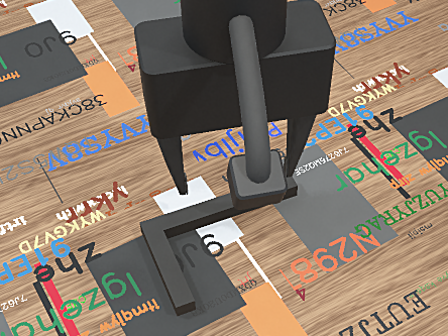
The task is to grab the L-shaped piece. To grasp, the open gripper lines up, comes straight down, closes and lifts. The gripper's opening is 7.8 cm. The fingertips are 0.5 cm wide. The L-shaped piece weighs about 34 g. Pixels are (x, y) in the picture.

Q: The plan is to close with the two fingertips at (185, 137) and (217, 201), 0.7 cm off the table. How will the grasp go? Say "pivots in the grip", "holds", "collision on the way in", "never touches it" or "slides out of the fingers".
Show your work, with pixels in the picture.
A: Way in: a finger hits the L-shaped piece at (220, 197).
Answer: collision on the way in
